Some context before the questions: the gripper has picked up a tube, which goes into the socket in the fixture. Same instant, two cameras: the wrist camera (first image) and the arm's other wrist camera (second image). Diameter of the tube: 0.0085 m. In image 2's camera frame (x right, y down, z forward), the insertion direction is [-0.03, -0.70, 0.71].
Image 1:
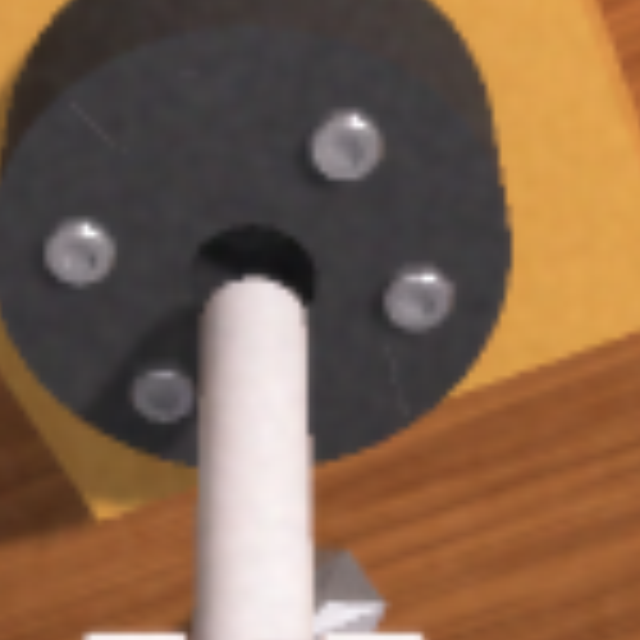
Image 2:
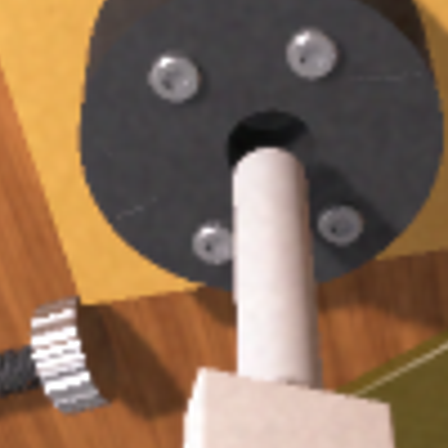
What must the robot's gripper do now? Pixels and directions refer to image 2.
It's lined up and straight, so push it straight in.
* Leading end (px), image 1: (253, 322)
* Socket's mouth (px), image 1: (252, 280)
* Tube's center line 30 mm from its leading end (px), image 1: (253, 567)
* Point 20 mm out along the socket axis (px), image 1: (252, 427)
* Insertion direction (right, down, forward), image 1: [0.00, -0.72, 0.70]
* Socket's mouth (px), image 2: (270, 150)
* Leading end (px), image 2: (269, 179)
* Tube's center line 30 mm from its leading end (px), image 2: (278, 345)
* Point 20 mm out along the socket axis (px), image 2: (276, 249)
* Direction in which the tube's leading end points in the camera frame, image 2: [-0.03, -0.70, 0.71]
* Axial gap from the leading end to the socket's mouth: 0.7 cm
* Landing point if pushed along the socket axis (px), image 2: (267, 148)
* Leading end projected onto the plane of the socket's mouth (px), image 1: (253, 276)
